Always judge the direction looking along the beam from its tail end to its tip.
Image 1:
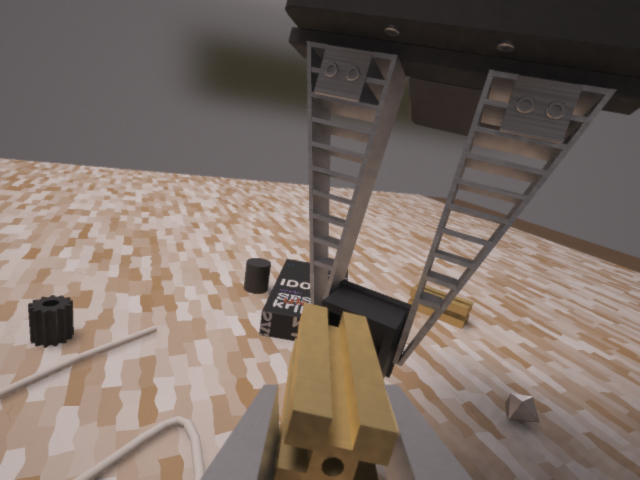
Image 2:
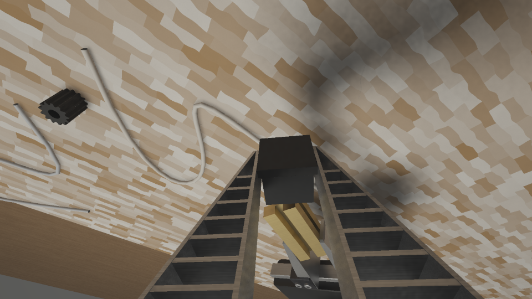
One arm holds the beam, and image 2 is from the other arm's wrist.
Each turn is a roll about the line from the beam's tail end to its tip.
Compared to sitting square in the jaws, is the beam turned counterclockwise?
No
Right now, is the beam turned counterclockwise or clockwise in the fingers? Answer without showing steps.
Clockwise
